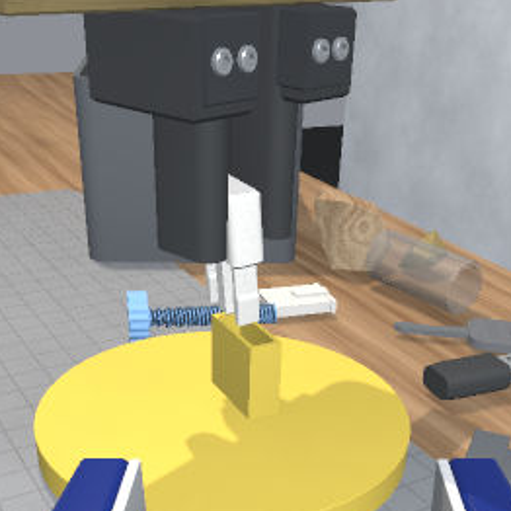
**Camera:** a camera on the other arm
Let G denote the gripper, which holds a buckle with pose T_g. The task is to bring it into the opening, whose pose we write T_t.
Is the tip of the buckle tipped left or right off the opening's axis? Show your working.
Tip at (233, 310)
10 mm back along its center line: (230, 277)
If it were straight, that would be at (233, 276)
The difference has a component of 3.2 px left
At about 3.62 px/mm, that's 3.2 / 3.62 = 0.9 mm
Its top leans asin(0.9 / 10) = 5° that way, so its tip points right
Answer: Right
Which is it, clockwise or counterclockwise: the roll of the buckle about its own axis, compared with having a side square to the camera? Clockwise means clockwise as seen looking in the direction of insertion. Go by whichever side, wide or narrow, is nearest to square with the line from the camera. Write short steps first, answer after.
Across its tip, its midline runs from (223, 313) to (243, 307)
Square to the camera, that would run from (221, 311) to (245, 309)
So it's rolled about 25° counterclockwise
Answer: Counterclockwise
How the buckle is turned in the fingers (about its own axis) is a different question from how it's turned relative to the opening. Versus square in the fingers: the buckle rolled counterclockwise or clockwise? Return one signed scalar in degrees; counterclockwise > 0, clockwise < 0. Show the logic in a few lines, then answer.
Across its tip, its midline runs from (223, 313) to (243, 307)
Square in the fingers, that would run from (225, 314) to (241, 305)
So it's rolled about 22° clockwise
Answer: -22
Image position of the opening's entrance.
(246, 328)
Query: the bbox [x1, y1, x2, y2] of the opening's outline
[218, 311, 275, 345]
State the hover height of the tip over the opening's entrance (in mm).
5.3
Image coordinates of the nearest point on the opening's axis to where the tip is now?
(246, 310)
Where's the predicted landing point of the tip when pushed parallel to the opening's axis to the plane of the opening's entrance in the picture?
(233, 327)
